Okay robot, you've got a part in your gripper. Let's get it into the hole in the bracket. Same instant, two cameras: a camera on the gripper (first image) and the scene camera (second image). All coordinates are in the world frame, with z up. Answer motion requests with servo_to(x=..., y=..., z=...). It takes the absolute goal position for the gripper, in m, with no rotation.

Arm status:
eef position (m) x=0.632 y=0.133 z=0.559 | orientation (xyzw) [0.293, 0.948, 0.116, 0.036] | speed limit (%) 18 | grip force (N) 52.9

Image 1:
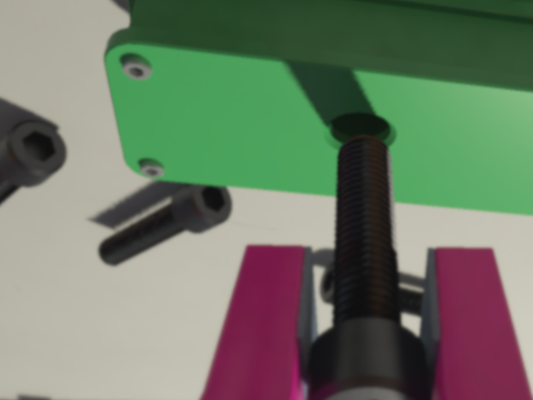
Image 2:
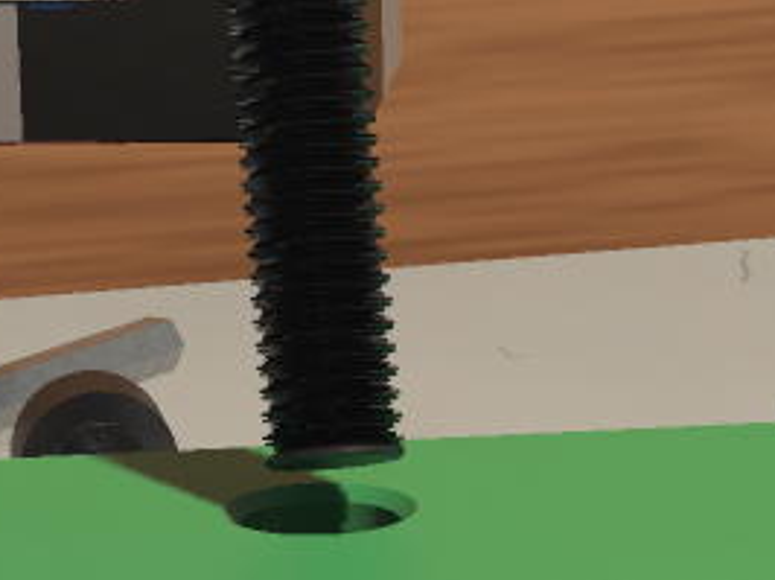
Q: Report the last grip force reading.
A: 52.9 N
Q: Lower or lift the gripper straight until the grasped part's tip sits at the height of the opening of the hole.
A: servo_to(x=0.632, y=0.133, z=0.555)
